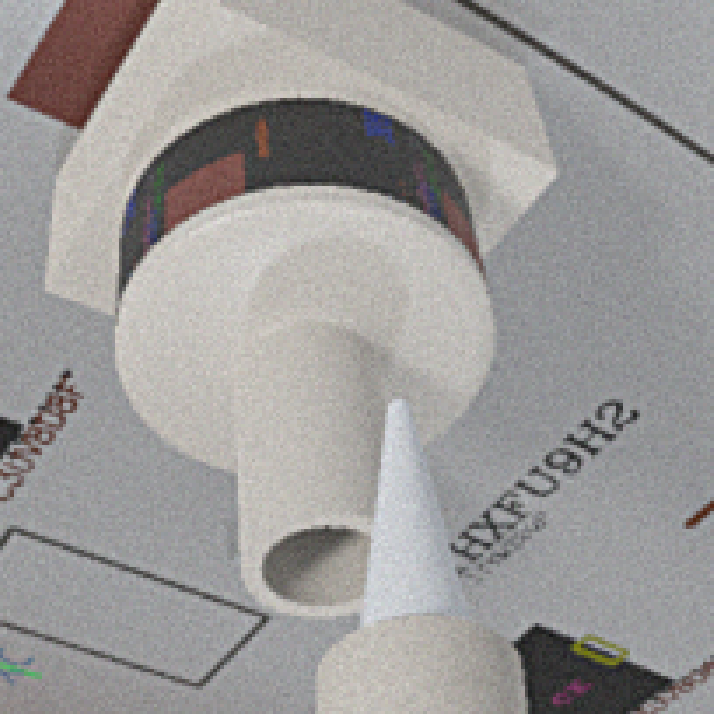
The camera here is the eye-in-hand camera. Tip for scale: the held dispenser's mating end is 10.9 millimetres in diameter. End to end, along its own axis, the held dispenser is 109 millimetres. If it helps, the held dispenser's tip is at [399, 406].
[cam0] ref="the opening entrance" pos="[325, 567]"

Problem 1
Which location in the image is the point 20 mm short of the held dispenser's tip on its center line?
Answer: [411, 565]

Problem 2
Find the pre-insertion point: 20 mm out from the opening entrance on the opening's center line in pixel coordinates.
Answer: [336, 710]

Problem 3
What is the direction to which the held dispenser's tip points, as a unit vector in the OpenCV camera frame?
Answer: [0.00, -0.84, 0.54]

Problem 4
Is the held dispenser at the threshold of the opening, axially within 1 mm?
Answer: no

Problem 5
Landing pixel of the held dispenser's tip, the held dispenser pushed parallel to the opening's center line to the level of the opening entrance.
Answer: [395, 377]

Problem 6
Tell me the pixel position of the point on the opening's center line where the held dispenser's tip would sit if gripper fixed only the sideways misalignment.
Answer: [327, 596]

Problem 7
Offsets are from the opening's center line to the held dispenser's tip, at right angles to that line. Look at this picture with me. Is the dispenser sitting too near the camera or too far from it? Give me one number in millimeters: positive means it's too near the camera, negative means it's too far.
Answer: +29.4 mm

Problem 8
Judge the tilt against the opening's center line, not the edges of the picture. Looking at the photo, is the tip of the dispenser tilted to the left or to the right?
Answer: To the right.

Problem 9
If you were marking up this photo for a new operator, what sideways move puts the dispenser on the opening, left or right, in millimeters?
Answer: Left, 9.8 mm
